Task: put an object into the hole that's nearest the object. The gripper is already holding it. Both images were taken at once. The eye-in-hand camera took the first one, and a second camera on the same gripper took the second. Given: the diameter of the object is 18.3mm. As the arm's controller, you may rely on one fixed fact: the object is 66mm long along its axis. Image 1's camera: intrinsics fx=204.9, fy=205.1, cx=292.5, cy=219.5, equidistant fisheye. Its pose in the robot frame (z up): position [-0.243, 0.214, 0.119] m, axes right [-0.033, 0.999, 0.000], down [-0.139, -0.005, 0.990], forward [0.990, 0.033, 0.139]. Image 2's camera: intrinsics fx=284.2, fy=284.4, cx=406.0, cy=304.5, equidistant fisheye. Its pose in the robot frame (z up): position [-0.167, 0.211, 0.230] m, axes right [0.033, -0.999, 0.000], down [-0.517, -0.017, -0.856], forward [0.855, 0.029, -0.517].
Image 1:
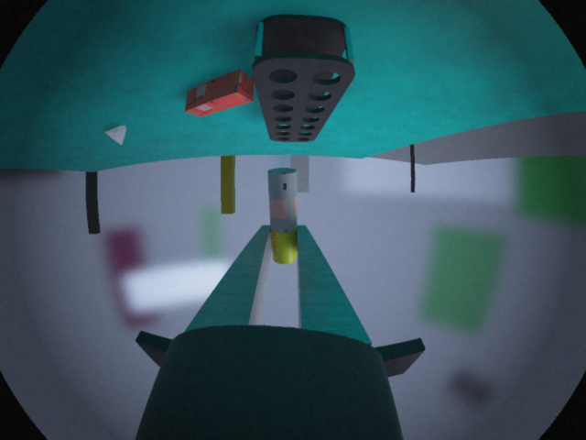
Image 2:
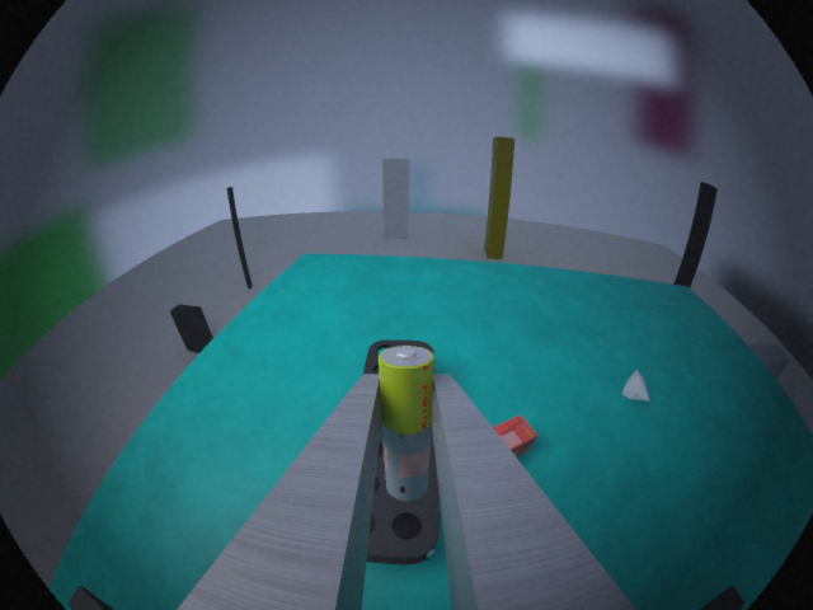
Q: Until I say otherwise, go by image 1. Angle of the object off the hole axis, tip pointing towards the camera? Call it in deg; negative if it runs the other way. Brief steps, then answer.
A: If it were straight, the object would be seen about 84° from end-on
It's seen about 102° from end-on
Its tail end leans 102 - 84 = 18° farther from the camera, so its tip points closer to the camera
=> 18

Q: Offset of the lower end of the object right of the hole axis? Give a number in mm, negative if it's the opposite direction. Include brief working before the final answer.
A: Tip at (282, 170), hole at (282, 76)
Gap along the axis ≈ 64.4 mm
Pushed straight in, it lands at (283, 78)
Its miss has a component of 0.3 px right
Scale that way ≈ 1.51 px/mm
Offset = 0.3 / 1.51 = 0.2 mm
=> 0.2

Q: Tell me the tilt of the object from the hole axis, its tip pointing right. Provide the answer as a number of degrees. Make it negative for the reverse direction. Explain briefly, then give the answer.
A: Tip at (282, 170)
50 mm back along its center line: (284, 240)
If it were straight, that would be at (282, 249)
The difference has a component of 1.6 px right
At about 1.47 px/mm, that's 1.6 / 1.47 = 1.1 mm
Its tail end leans asin(1.1 / 50) = 1° that way, so its tip points left
=> -1

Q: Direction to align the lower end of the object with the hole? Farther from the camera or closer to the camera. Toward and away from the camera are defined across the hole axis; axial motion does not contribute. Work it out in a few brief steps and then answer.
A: Image 1: tip at (282, 170), hole at (282, 76)
Image 2: tip at (407, 485), hole at (406, 526)
Let g be the gap along the axis, d the offset away from image 1's camera, and s the offset to the right in image 1
s ≈ 0.2 mm
In image 1 it looks 56.3 mm out along the axis: 0.85 g + 0.53 d = 56.3
In image 2 it looks 19.0 mm out along the axis: 0.25 g + 0.97 d + 0.05 s = 19.0
Solving: g = 64.4 mm, d = 3.0 mm
=> closer
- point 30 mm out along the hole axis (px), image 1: (282, 116)
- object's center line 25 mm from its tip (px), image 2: (406, 446)
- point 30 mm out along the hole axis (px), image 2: (407, 513)
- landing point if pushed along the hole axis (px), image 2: (406, 521)
